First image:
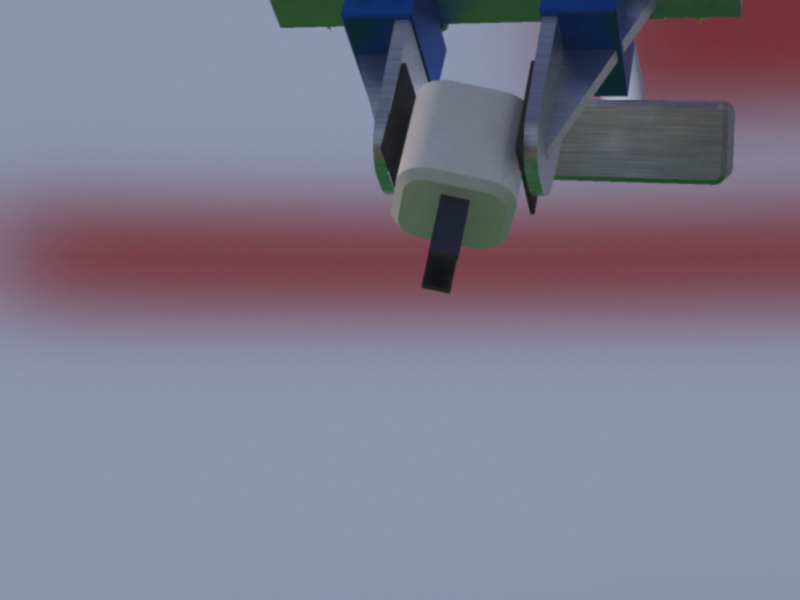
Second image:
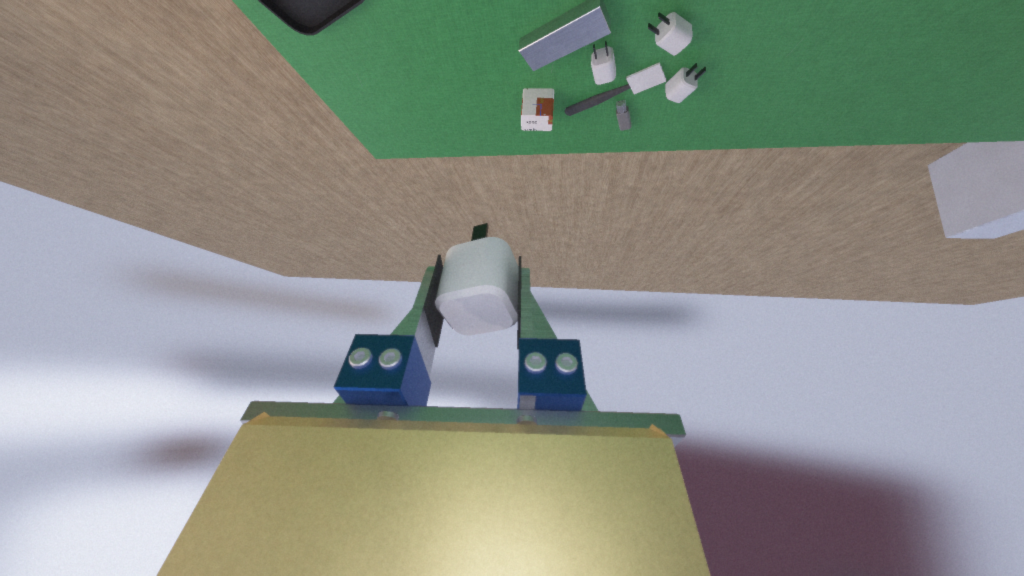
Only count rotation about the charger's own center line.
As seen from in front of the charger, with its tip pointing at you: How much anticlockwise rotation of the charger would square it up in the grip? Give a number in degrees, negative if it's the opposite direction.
+18.5
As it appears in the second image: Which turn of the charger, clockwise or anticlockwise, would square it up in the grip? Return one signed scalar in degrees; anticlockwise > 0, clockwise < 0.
-18.5
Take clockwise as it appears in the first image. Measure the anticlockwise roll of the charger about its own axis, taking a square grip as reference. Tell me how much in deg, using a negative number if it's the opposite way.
-18.5
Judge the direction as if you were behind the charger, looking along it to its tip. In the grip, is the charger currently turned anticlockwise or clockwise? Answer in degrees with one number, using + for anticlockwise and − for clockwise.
+18.5
